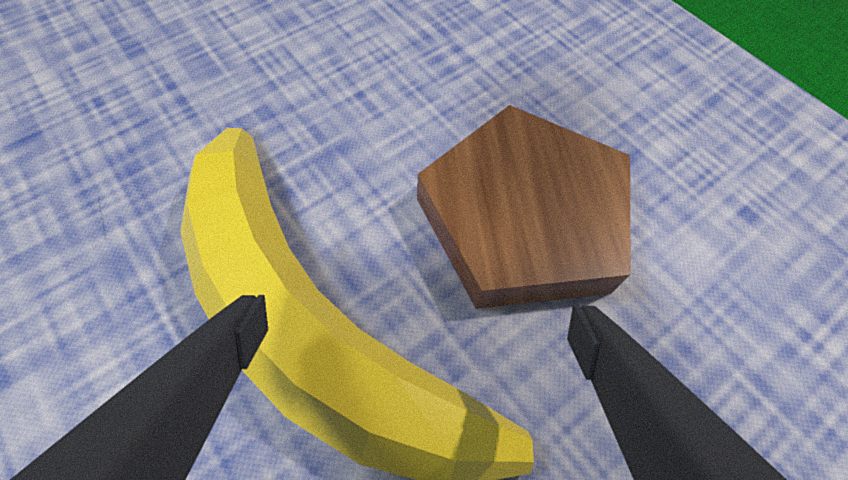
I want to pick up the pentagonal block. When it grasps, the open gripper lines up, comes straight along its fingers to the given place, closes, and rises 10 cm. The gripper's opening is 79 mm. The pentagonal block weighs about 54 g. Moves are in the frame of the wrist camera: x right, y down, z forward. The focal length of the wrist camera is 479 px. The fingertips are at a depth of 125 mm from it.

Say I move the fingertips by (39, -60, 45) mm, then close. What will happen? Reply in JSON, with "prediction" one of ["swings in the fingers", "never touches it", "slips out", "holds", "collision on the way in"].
{"prediction": "never touches it"}

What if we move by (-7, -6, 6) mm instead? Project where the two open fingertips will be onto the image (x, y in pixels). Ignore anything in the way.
(249, 286) and (537, 295)

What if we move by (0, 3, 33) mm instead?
(300, 307) and (538, 314)

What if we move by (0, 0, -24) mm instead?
(230, 329) and (603, 340)
